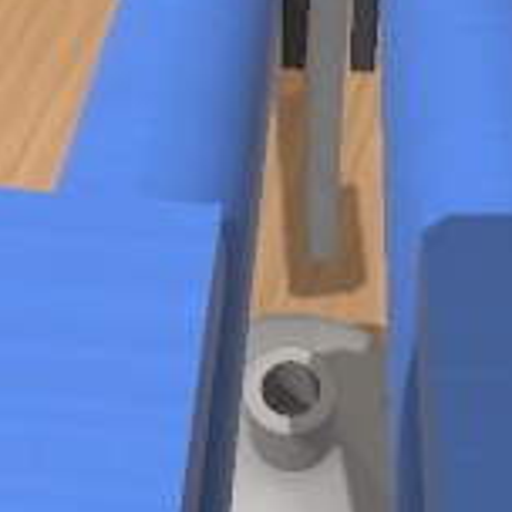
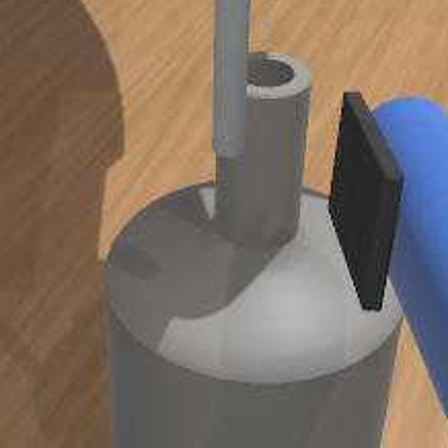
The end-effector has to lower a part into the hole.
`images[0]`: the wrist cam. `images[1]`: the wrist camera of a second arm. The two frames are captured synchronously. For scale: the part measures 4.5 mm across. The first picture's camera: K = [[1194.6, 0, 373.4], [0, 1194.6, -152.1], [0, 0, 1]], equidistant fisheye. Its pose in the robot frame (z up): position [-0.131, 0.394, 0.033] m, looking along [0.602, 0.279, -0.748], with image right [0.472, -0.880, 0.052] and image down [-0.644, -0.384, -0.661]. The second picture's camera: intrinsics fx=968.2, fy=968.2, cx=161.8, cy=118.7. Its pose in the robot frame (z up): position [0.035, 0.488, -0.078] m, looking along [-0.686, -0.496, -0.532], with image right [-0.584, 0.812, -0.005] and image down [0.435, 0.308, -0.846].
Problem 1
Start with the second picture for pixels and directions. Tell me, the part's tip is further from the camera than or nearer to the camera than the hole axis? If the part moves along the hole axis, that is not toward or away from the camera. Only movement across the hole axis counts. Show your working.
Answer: The second picture: bottom at x=227, y=147, hole at x=265, y=72
The first picture: bottom at x=321, y=248, hole at x=290, y=388
Let g be the gap along the axis, d the offset away from the second picture's camera, and s the offset to the right in the second picture
s ≈ -5.1 mm
In the second picture it looks -10.8 mm out along the axis: 0.87 g + 0.49 d + 0.01 s = -10.8
In the first picture it looks 23.6 mm out along the axis: 0.27 g - 0.96 d + 0.03 s = 23.6
Solving: g = 1.4 mm, d = -24.4 mm
Answer: nearer
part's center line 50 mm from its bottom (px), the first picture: x=327, y=80
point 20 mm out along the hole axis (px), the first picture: x=289, y=352
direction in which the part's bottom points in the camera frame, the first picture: [-0.05, 0.71, 0.70]
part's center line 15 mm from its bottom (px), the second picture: x=230, y=57
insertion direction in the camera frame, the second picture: [0.00, 0.85, 0.53]
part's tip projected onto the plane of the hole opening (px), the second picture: x=227, y=154
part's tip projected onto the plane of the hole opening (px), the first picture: x=321, y=251
